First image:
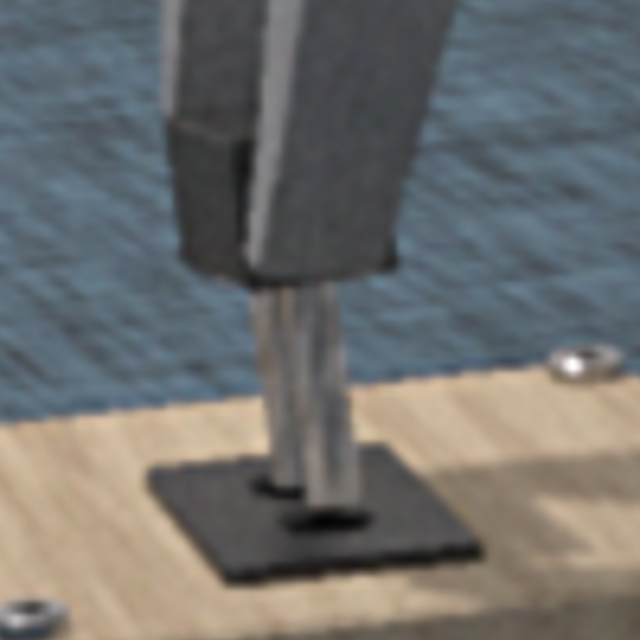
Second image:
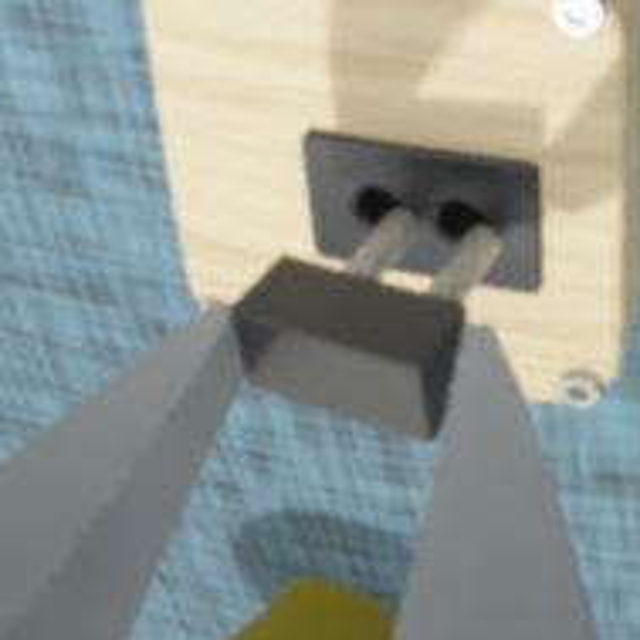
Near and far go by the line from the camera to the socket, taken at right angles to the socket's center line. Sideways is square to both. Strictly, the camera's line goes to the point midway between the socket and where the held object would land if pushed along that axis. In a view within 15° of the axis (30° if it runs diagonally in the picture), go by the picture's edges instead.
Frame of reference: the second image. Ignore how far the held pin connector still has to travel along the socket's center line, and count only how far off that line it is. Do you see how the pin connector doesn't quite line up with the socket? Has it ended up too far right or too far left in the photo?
It's ended up too far right.
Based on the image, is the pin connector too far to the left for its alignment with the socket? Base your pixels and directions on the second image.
No
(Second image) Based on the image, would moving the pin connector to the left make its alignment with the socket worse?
No
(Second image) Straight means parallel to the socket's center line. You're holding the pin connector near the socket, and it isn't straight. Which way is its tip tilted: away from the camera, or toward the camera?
toward
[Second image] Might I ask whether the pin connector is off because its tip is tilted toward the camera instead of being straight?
Yes
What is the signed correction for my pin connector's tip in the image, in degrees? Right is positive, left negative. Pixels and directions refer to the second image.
-5°
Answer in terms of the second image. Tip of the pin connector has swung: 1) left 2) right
2
